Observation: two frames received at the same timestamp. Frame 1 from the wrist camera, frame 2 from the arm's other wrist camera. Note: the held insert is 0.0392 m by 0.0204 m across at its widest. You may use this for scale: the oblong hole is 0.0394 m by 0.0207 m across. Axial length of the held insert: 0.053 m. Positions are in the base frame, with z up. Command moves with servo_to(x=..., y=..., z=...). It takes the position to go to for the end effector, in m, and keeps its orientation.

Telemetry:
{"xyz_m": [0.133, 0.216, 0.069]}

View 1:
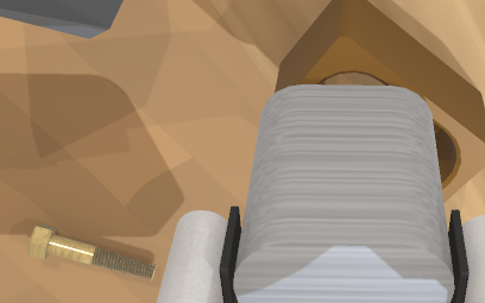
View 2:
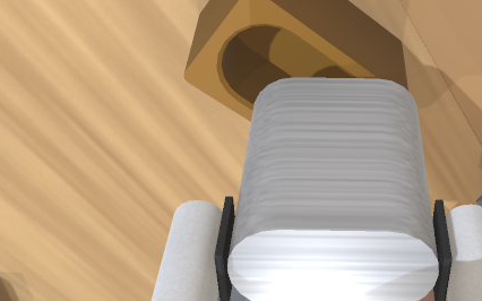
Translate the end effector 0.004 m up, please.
servo_to(x=0.133, y=0.216, z=0.073)
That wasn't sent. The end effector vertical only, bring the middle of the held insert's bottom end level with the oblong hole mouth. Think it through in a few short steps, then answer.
Now at [0.133, 0.216, 0.069]
Move by [0.000, 0.000, -0.003]
x: 0.133 + 0.000 = 0.133
y: 0.216 + 0.000 = 0.216
z: 0.069 - 0.003 = 0.066
=> servo_to(x=0.133, y=0.216, z=0.066)
